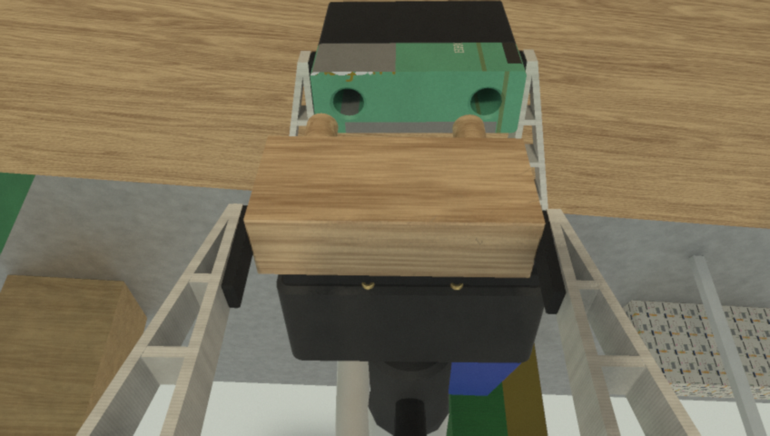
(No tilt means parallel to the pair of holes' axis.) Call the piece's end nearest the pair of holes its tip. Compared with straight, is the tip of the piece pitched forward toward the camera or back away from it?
The tip is pitched forward toward the camera.
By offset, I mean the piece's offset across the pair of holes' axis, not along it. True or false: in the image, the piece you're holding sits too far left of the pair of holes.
True
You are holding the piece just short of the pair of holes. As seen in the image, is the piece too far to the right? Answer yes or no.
No
